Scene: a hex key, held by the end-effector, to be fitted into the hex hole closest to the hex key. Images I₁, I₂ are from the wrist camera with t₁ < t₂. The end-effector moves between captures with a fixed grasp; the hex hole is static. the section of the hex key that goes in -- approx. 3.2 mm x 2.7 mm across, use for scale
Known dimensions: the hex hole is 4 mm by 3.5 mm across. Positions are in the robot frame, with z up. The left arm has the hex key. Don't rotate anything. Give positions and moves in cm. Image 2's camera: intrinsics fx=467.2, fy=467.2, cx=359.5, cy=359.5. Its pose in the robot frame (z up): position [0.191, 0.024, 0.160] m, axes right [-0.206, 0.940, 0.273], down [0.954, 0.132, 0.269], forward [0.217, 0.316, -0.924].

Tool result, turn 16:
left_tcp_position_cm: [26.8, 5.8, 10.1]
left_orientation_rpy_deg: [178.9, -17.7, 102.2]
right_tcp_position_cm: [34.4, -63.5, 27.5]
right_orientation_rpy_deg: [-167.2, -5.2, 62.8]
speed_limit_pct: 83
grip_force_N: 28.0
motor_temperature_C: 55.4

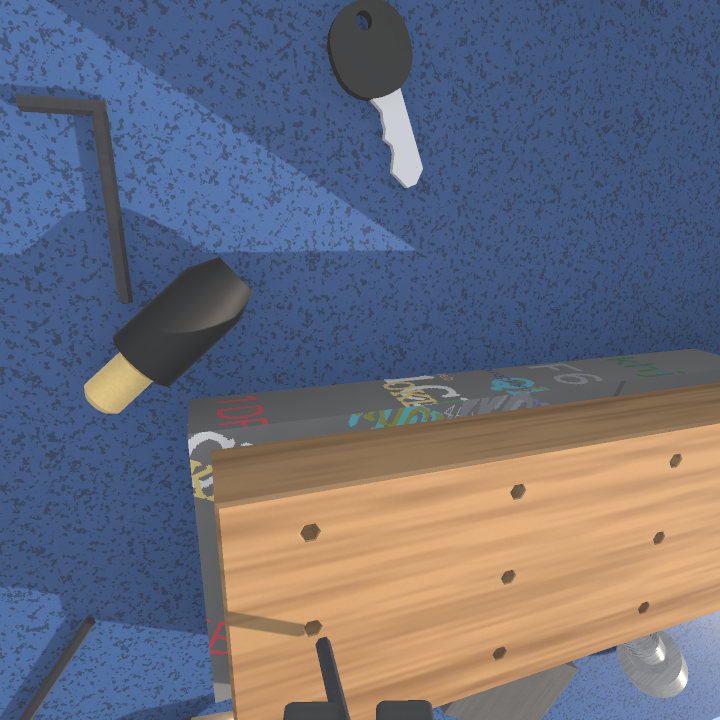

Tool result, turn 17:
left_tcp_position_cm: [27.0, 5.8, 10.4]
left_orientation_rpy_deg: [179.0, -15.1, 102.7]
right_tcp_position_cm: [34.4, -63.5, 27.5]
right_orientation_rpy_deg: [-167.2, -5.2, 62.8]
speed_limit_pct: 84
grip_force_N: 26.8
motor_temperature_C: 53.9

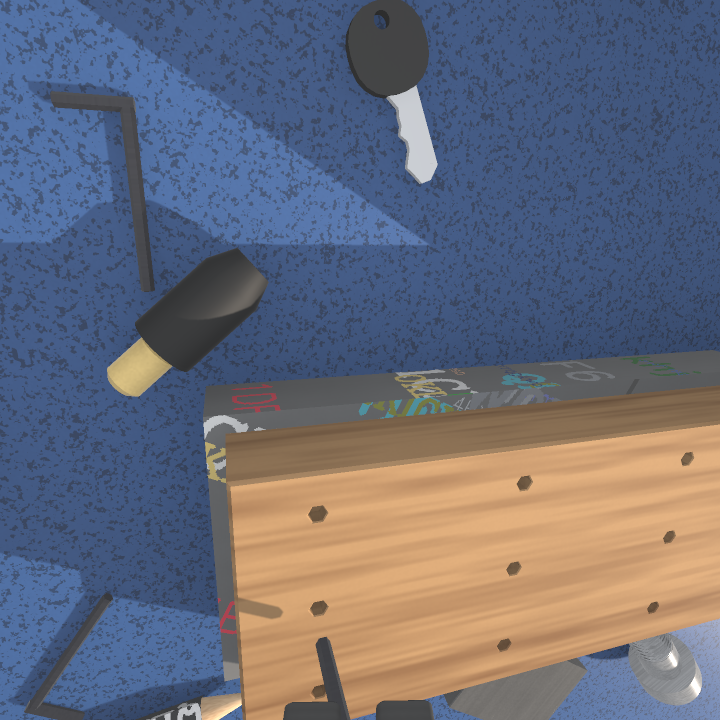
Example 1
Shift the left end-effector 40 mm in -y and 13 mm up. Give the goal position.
[27.0, 1.8, 11.7]
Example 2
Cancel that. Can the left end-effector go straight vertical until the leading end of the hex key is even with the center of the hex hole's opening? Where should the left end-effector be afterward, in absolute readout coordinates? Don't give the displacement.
[27.0, 5.8, 9.9]
